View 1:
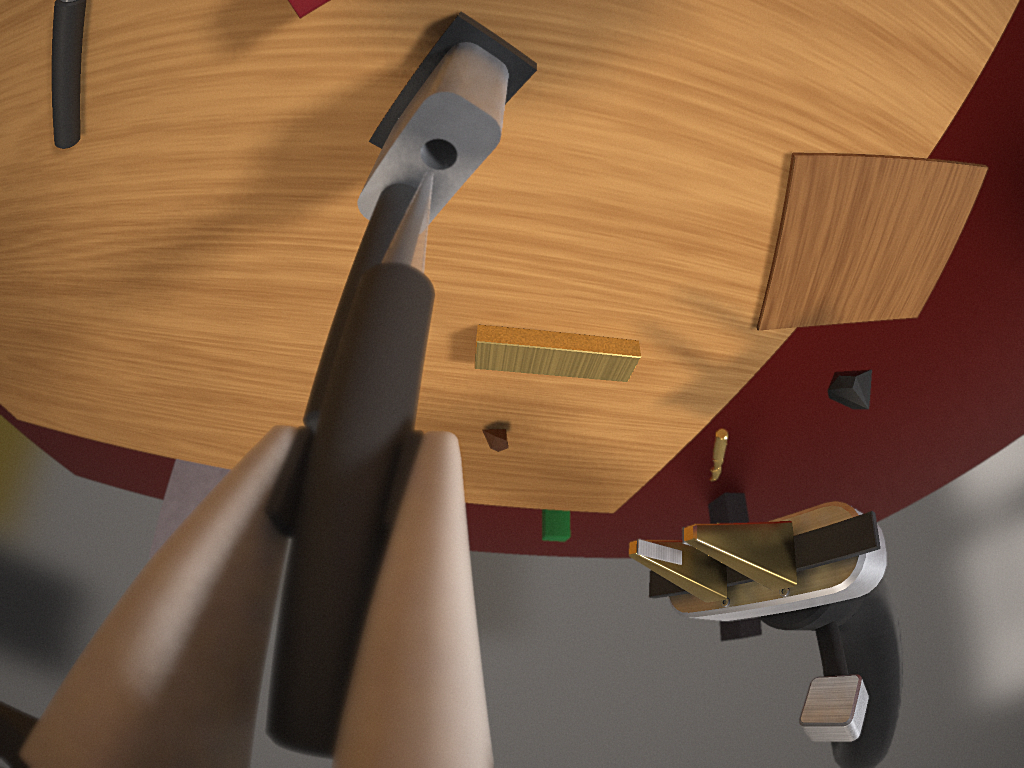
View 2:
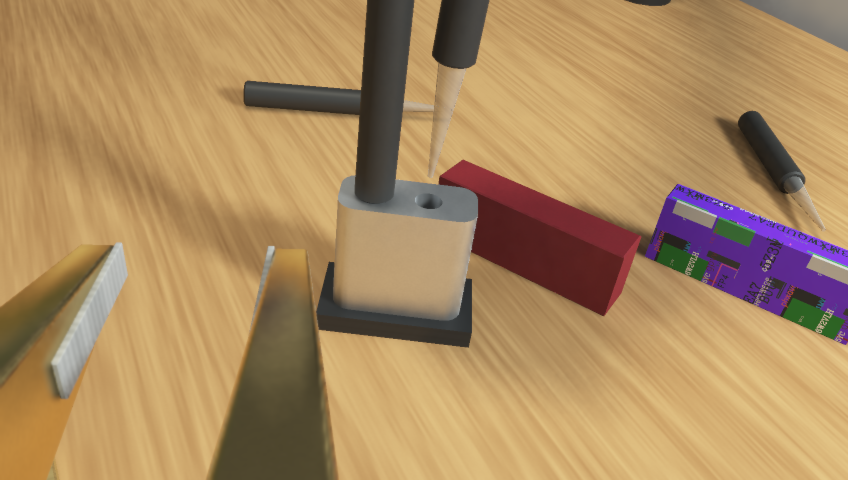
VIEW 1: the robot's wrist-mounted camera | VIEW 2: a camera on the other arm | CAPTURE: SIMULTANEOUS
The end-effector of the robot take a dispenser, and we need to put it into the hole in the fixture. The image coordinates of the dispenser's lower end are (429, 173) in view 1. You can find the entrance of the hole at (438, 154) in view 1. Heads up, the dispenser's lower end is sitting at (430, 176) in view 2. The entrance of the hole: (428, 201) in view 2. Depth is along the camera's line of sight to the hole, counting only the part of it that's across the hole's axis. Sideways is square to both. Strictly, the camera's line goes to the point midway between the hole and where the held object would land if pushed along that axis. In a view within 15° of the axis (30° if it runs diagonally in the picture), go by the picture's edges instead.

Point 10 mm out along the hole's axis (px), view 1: (433, 173)
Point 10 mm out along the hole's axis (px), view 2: (431, 177)
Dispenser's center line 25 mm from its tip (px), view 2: (442, 113)
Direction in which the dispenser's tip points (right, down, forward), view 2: [-0.16, 0.80, 0.58]
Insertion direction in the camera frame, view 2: [-0.11, 0.80, 0.59]
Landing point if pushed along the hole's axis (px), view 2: (427, 199)
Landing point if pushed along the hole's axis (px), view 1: (435, 155)
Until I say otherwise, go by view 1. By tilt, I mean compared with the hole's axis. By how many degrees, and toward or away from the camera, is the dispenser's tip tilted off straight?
3 degrees, away from the camera.
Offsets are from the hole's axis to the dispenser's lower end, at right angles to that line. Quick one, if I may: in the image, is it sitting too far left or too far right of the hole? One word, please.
left
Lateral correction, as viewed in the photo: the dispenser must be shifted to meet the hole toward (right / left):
Right
